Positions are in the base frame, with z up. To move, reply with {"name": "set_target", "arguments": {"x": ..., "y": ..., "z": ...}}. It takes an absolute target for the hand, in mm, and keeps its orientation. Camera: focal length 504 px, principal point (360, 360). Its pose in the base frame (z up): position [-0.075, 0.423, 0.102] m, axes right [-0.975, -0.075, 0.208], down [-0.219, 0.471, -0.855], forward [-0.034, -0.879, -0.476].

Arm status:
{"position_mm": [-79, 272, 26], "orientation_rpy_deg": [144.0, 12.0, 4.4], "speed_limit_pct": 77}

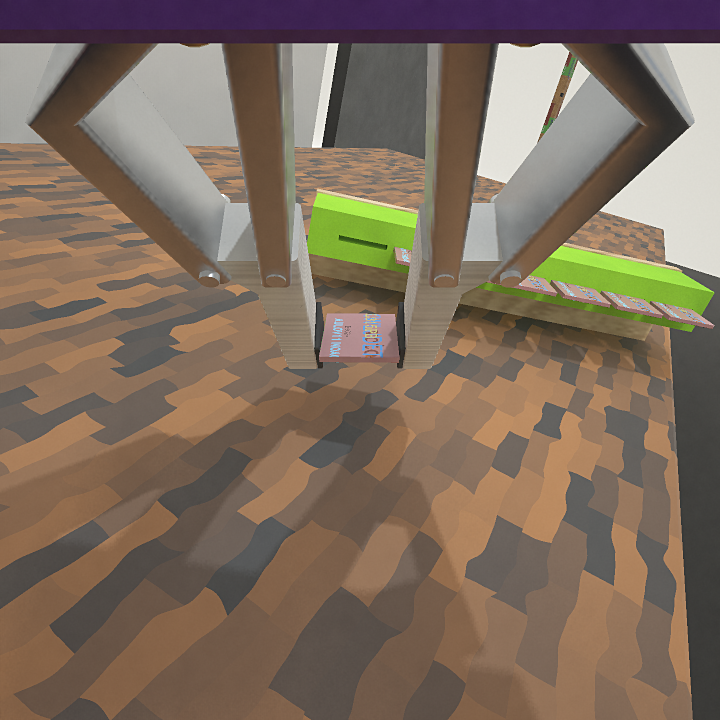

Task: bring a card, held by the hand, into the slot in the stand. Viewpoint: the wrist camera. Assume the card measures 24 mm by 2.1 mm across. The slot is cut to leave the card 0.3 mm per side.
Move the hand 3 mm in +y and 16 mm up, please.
{"name": "set_target", "arguments": {"x": -79, "y": 275, "z": 42}}
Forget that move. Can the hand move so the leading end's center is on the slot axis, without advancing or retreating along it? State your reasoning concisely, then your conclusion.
Now at [-79, 272, 26]
Move by [-1, 0, 3]
x: -79 - 1 = -80
y: 272 + 0 = 272
z: 26 + 3 = 29
Final answer: {"name": "set_target", "arguments": {"x": -80, "y": 272, "z": 29}}
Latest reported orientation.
[144.0, 12.0, 4.4]
